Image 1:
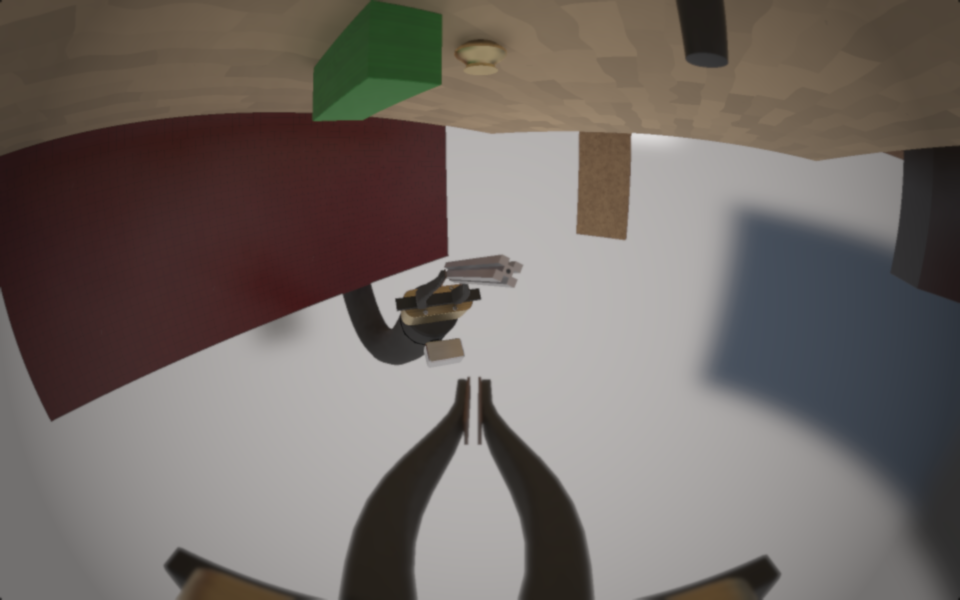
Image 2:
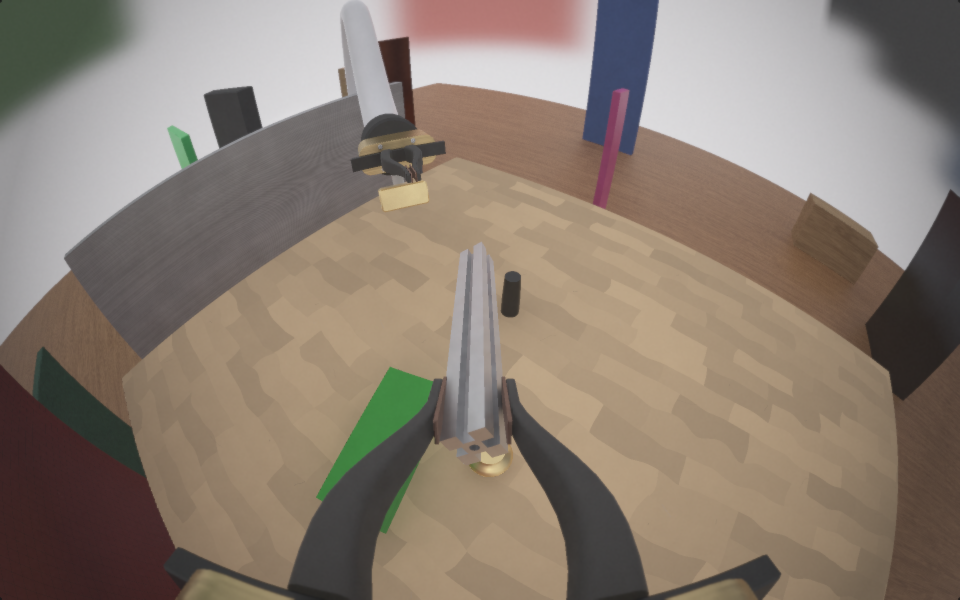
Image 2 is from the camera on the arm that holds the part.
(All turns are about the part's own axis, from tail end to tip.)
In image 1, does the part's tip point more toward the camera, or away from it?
Toward
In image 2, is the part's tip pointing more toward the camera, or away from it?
Away
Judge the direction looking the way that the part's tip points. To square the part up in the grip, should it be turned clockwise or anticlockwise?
Clockwise
